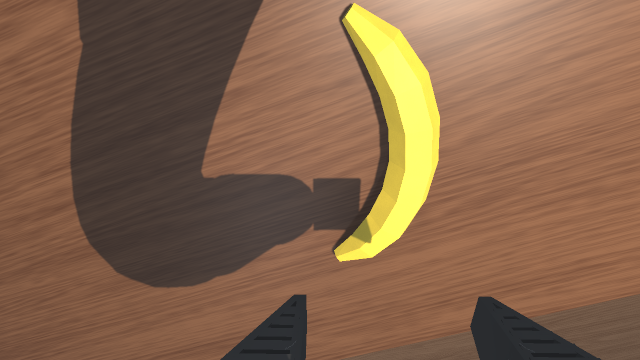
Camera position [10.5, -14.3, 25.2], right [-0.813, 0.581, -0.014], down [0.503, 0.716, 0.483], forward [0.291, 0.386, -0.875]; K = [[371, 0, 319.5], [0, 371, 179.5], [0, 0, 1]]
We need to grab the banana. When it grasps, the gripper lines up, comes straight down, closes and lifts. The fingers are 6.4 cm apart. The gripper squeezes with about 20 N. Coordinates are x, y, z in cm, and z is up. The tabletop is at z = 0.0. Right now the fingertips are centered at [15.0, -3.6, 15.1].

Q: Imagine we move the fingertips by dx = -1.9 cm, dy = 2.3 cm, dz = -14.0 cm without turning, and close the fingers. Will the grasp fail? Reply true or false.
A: false
